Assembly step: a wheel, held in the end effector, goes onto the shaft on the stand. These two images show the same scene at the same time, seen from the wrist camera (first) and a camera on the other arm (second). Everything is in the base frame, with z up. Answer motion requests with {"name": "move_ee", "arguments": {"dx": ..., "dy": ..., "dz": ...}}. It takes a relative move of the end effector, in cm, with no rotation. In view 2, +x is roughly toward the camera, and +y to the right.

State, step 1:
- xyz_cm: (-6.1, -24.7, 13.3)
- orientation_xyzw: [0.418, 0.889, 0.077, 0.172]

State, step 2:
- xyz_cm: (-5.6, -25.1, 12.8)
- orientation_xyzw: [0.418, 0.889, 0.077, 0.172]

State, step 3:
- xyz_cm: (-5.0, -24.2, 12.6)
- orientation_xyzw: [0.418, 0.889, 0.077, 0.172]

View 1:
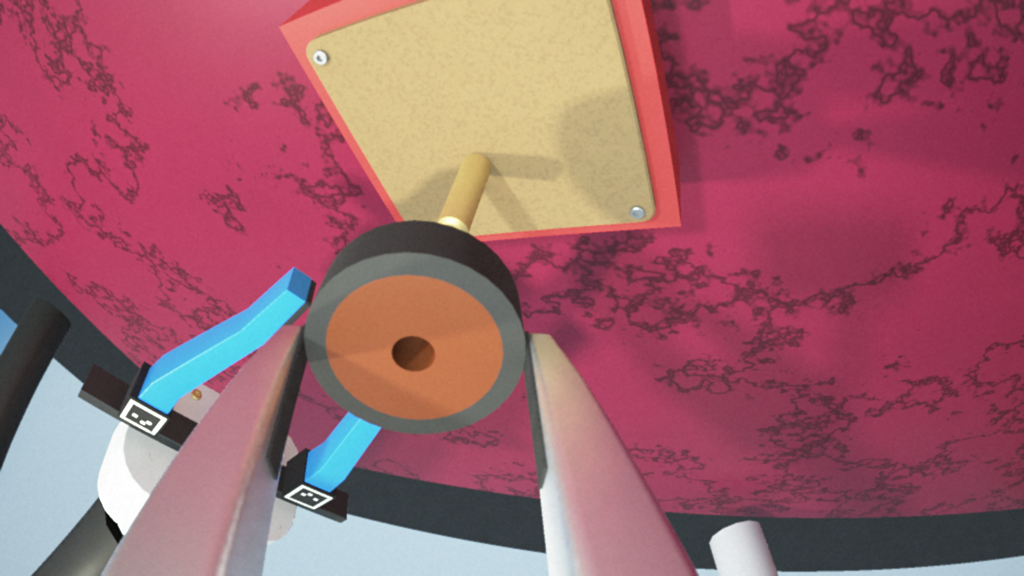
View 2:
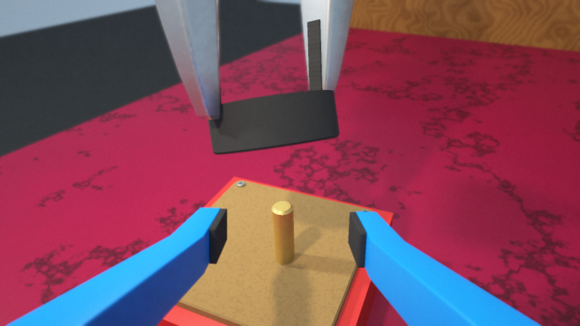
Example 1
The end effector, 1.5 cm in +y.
{"name": "move_ee", "arguments": {"dx": 0.0, "dy": 1.5, "dz": 0.0}}
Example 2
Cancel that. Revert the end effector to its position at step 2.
{"name": "move_ee", "arguments": {"dx": -0.6, "dy": -0.9, "dz": 0.2}}
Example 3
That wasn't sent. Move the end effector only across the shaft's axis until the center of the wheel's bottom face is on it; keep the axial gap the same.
{"name": "move_ee", "arguments": {"dx": 0.1, "dy": 0.1, "dz": 0.0}}
